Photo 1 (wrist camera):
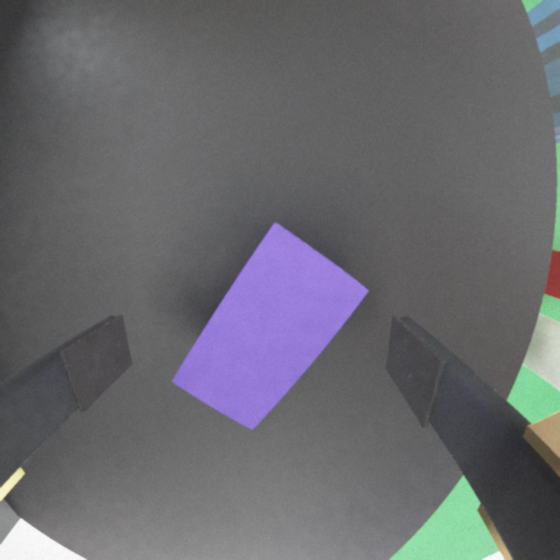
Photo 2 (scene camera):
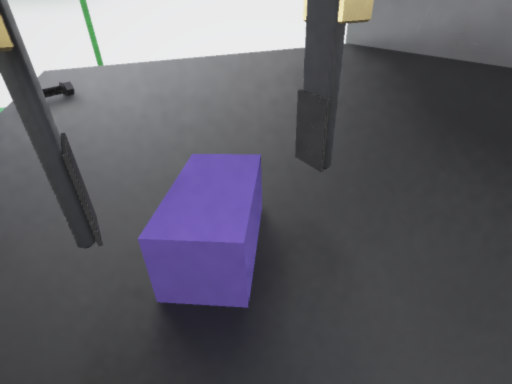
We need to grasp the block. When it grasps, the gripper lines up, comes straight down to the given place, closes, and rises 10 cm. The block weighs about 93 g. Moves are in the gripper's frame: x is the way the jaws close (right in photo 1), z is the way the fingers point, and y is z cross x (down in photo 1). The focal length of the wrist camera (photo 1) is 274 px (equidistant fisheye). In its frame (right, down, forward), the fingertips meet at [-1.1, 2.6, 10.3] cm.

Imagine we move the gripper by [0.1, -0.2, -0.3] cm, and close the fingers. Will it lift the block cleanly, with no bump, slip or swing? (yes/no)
yes

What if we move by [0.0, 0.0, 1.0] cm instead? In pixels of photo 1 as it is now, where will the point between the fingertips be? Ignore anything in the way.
[253, 336]
